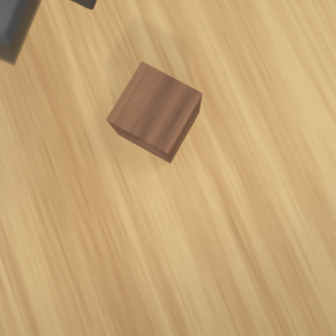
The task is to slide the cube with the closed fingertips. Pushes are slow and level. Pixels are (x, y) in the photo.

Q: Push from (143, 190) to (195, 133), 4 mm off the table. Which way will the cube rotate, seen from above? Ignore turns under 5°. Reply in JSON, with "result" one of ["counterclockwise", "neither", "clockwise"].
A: {"result": "counterclockwise"}
